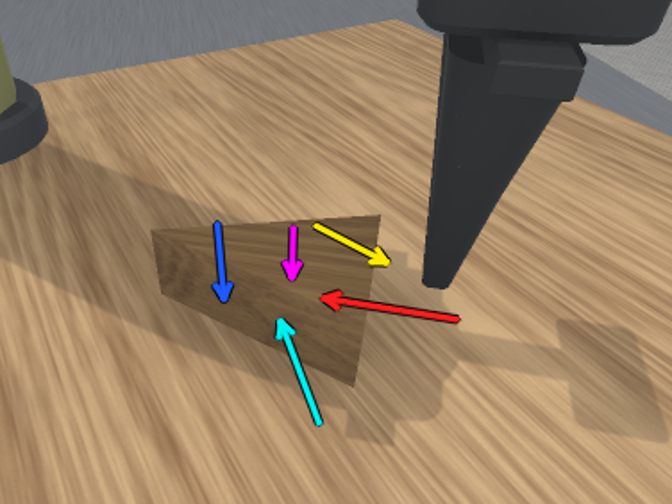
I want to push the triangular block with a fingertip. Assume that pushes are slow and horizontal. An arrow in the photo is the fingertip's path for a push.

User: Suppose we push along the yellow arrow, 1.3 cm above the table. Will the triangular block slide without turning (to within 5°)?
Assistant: No
